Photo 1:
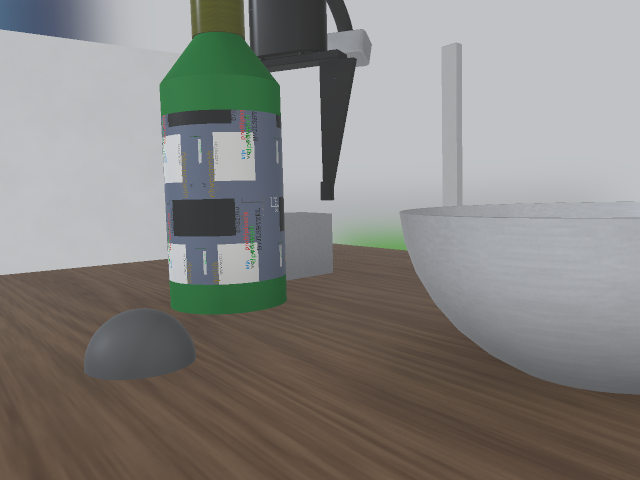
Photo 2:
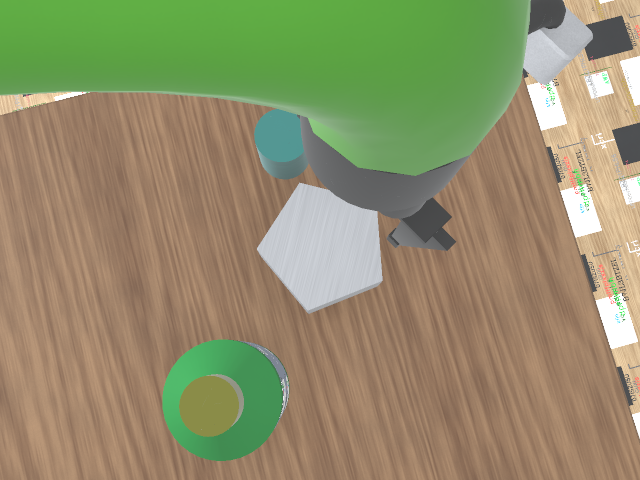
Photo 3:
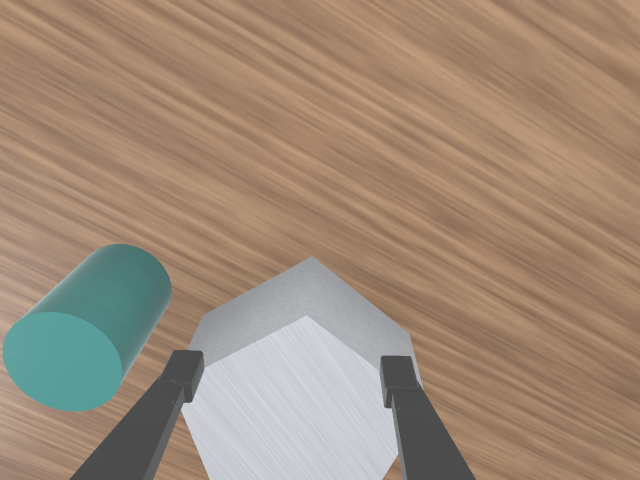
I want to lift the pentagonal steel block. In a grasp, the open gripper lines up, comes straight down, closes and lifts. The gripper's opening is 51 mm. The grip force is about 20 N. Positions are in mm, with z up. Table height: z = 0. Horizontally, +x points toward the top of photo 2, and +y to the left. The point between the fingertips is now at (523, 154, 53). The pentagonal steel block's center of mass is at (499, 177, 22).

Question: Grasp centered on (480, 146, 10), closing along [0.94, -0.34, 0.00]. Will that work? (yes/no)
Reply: no
